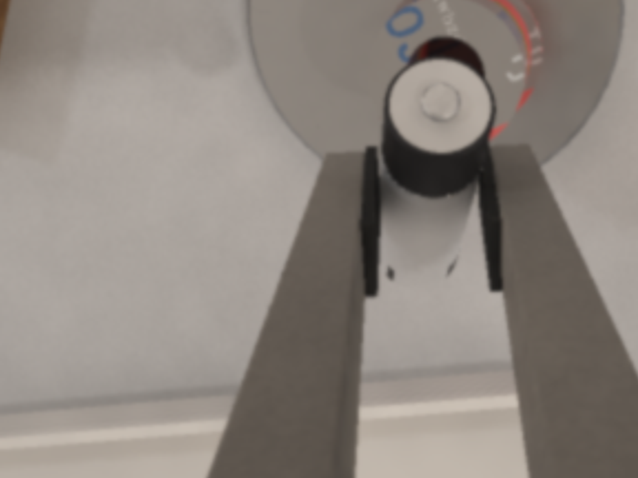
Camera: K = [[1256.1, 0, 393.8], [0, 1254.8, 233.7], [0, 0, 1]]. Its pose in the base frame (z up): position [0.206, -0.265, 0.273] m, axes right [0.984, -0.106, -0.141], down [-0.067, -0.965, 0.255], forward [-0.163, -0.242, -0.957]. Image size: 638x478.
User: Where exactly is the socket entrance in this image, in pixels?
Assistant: (445, 76)
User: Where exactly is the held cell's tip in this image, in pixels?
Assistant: (416, 250)
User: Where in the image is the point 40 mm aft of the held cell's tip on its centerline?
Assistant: (437, 122)
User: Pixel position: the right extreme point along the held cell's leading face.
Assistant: (456, 253)
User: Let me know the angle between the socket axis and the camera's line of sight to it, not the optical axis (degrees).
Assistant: 10°
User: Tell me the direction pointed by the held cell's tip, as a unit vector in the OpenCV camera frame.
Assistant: [-0.03, 0.32, 0.95]
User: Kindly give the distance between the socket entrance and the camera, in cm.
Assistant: 20.7 cm
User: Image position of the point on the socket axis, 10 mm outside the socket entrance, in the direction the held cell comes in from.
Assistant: (438, 84)
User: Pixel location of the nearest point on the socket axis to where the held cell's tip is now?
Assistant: (402, 132)
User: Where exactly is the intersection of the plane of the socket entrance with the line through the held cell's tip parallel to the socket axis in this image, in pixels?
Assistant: (455, 166)
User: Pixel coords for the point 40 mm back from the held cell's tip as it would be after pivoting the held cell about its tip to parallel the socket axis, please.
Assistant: (365, 361)
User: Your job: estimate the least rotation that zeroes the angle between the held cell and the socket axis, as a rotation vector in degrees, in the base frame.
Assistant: [33, -13, 0]
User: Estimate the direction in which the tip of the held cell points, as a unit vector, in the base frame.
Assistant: [-0.21, -0.53, -0.82]
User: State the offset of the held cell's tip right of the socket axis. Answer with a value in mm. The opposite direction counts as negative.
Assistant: 1.9
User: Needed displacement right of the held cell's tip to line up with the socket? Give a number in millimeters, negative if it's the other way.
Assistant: -1.9
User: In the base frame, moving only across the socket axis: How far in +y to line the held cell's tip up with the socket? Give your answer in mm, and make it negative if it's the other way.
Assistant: 15.1
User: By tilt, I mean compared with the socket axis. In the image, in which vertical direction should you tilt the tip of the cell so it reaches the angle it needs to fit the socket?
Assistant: Up
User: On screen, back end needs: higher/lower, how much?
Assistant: Lower, 34°
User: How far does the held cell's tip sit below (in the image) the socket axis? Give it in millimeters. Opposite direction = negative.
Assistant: 15.0
